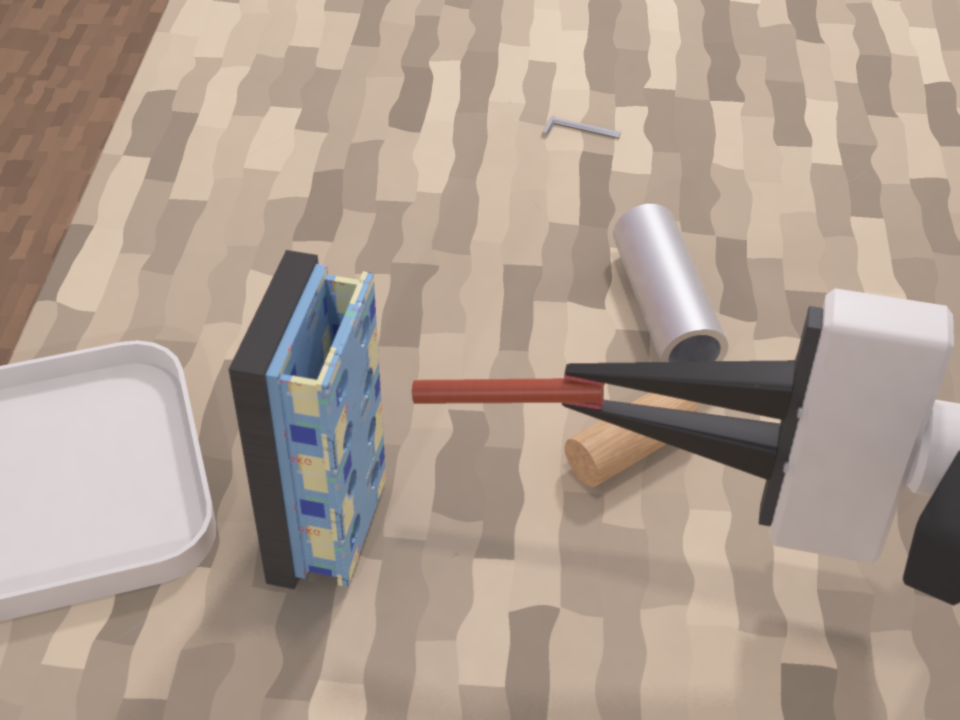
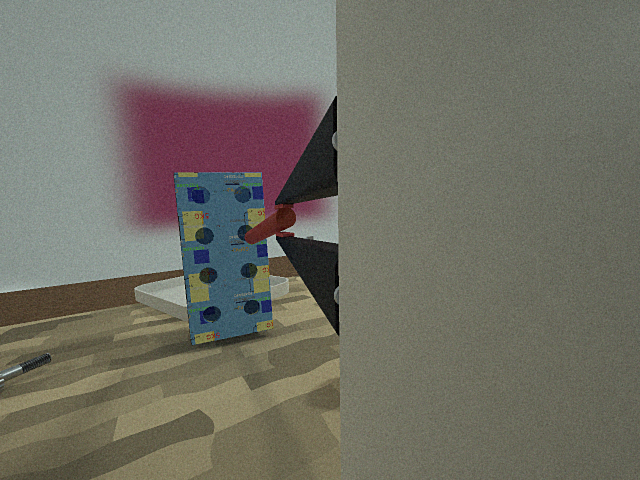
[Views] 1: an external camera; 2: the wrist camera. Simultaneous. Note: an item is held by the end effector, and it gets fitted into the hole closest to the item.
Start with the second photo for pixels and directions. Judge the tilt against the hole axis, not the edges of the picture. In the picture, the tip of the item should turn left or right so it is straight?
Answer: right
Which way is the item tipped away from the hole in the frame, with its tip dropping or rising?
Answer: dropping
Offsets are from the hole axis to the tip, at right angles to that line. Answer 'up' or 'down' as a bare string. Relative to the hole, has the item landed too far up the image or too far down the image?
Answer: down
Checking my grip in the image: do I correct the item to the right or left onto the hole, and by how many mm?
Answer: Left, 2 mm
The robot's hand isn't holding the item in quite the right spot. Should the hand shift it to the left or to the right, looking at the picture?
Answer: It should shift it to the left.
